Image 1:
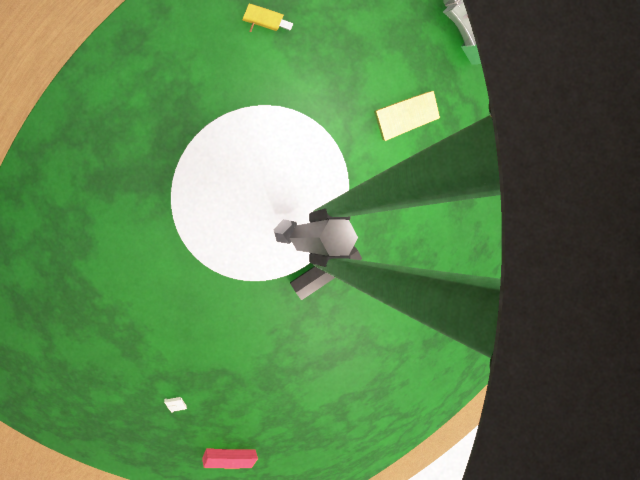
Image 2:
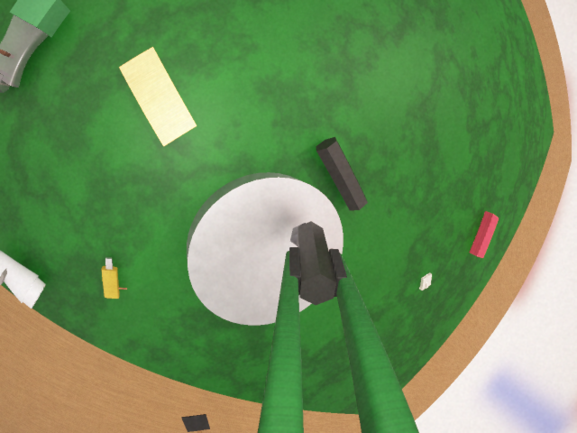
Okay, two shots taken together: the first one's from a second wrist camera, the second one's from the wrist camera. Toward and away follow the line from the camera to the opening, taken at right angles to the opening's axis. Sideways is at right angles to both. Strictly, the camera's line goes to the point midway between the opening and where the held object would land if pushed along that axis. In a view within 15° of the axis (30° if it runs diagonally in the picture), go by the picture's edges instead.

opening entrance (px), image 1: (286, 231)
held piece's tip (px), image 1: (303, 237)
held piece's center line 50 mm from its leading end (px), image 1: (332, 237)
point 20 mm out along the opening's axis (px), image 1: (295, 243)
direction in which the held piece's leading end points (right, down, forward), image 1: [-0.31, 0.00, 0.95]
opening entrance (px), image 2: (301, 235)
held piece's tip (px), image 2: (309, 234)
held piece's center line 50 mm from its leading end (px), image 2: (316, 279)
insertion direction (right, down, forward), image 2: [-0.37, -0.31, 0.88]
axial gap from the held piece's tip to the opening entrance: 14.9 mm
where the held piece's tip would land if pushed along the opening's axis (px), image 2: (300, 226)
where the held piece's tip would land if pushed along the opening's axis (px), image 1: (296, 229)
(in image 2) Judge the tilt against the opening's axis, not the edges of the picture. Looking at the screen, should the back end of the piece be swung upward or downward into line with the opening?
upward
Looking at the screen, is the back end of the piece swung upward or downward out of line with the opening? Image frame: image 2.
downward
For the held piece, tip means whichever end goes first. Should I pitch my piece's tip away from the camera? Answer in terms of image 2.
No.
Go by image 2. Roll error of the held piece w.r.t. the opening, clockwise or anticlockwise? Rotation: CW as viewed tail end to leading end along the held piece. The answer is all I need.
anticlockwise
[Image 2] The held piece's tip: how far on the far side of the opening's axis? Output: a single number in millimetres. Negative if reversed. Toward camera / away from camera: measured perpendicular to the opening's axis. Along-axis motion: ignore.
-6.0
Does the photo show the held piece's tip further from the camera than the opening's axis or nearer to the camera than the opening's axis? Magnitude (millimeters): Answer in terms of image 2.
nearer, 6.0 mm
